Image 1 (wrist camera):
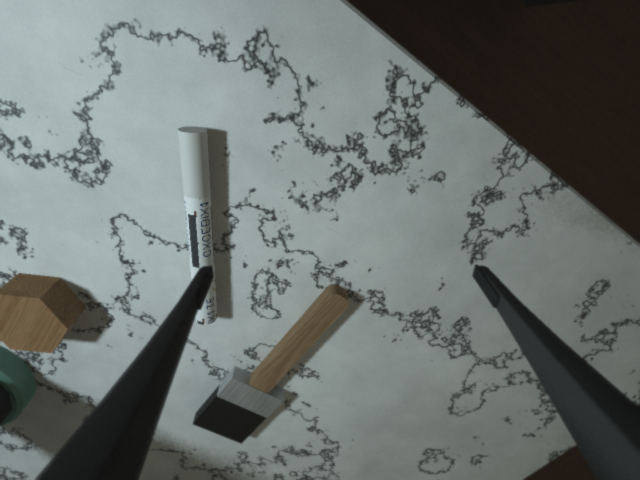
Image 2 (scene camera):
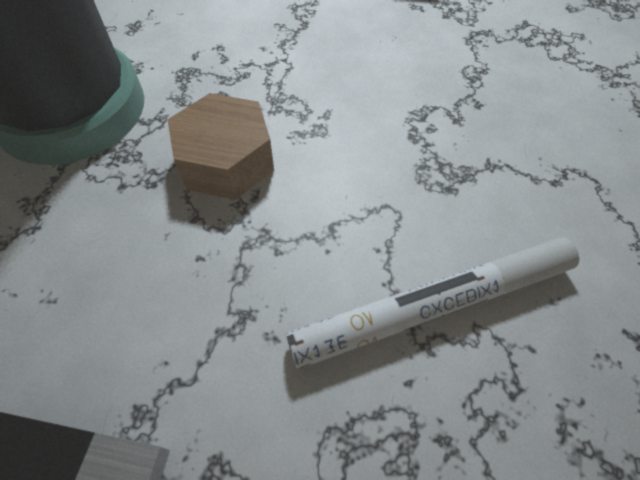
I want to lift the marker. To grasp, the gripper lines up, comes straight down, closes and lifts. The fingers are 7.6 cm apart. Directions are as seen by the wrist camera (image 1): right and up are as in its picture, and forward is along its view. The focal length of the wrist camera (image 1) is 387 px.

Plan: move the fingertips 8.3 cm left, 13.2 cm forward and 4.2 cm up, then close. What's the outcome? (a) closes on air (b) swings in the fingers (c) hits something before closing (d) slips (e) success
e

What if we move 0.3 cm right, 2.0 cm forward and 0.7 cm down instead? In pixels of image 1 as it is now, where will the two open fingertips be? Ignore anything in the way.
(237, 287) and (457, 286)

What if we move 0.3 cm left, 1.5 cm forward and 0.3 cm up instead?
(216, 258) and (446, 258)

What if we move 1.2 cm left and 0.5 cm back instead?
(165, 272) and (438, 271)
